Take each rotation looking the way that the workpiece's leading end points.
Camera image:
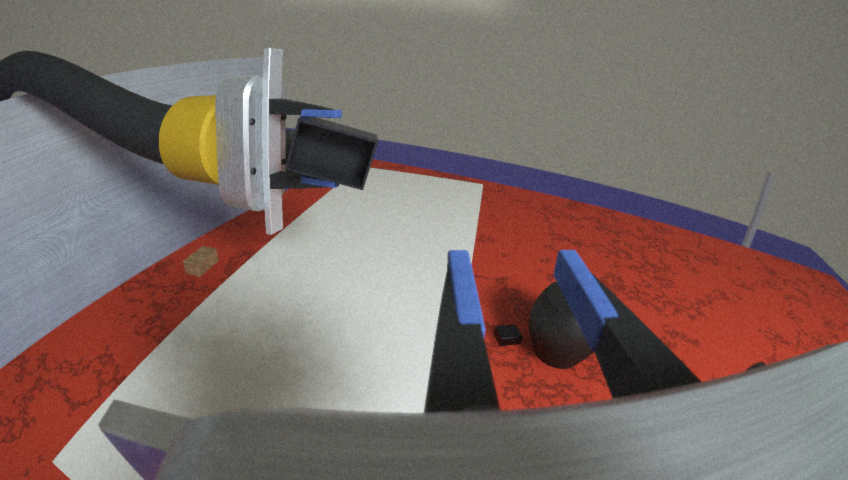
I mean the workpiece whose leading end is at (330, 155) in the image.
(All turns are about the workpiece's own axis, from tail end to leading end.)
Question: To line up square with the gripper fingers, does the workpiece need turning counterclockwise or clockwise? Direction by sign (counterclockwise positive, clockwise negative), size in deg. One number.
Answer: -14.5
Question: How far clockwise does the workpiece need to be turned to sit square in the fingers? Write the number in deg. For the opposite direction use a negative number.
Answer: +14.5
